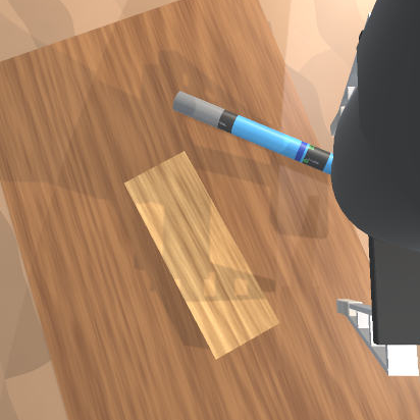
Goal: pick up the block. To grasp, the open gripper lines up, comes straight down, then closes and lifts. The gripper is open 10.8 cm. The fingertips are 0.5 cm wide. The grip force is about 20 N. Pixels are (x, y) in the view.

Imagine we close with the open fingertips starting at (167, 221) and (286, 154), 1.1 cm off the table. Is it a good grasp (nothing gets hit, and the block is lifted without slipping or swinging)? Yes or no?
No
